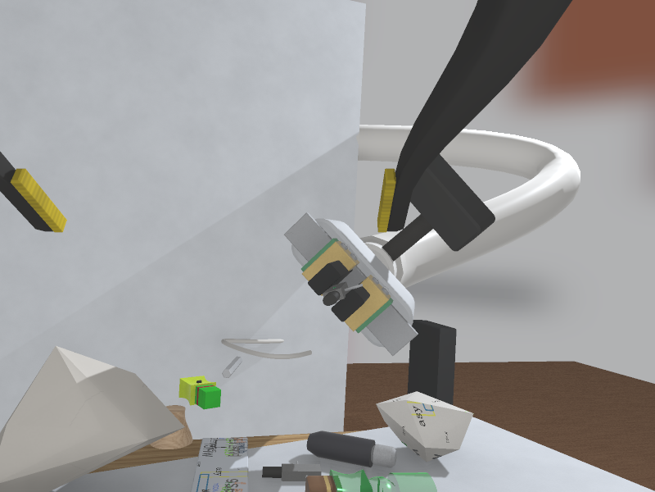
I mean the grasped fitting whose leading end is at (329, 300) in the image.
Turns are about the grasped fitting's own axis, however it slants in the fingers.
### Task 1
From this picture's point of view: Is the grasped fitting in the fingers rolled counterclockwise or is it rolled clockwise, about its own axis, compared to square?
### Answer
Clockwise
